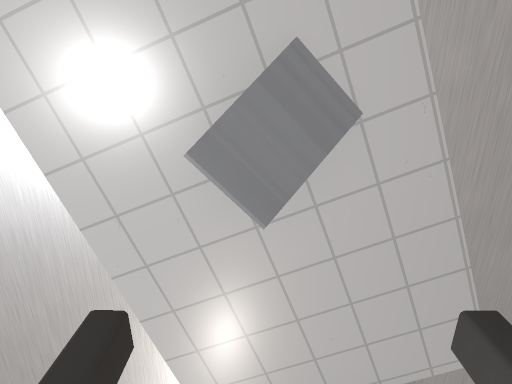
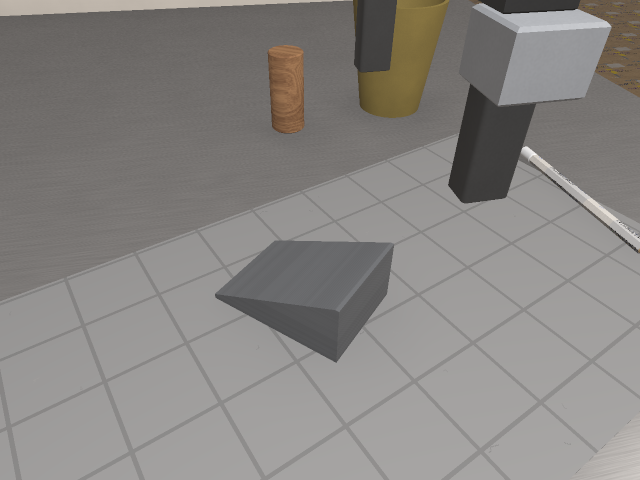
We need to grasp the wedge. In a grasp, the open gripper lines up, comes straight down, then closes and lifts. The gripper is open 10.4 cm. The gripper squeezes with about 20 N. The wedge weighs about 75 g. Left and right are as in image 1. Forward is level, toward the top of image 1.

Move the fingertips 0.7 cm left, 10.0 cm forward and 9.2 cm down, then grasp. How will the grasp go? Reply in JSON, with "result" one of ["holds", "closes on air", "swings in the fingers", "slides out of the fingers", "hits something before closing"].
{"result": "closes on air"}

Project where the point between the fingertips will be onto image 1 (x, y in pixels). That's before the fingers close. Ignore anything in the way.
(268, 26)

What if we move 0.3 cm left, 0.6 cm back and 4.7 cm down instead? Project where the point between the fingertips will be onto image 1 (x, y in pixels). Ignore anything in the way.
(276, 264)

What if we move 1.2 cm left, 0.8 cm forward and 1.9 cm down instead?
(255, 276)

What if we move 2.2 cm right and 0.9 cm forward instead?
(362, 308)
